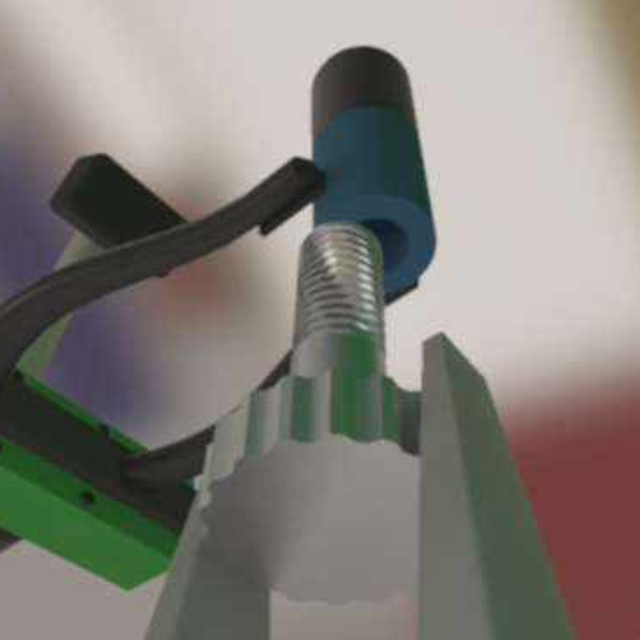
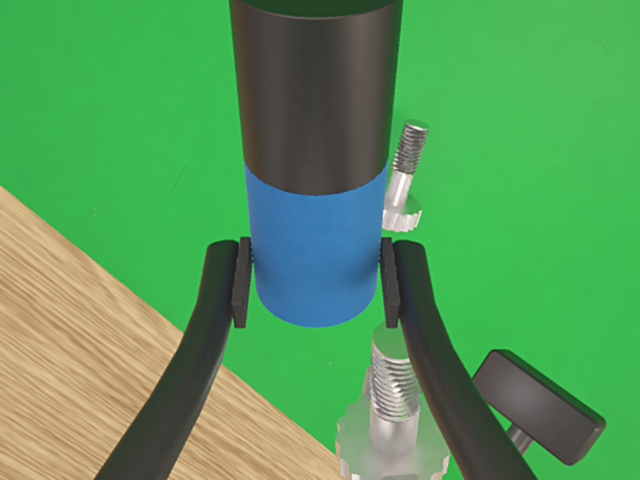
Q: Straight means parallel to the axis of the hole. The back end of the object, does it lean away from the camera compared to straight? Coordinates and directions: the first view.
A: No

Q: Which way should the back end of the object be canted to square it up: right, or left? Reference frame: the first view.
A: It should be canted right.

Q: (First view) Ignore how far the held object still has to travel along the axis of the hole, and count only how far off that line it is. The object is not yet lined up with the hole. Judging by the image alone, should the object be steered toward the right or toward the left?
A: Toward the right

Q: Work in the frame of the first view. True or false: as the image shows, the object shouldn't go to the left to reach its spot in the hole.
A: True

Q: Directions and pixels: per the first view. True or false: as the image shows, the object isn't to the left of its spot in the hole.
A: False

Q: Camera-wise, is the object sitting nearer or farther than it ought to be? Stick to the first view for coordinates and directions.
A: nearer

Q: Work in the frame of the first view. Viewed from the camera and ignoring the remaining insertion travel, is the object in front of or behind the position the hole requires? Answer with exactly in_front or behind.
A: in_front

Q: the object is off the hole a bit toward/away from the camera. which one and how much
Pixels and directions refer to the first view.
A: toward, 24 mm
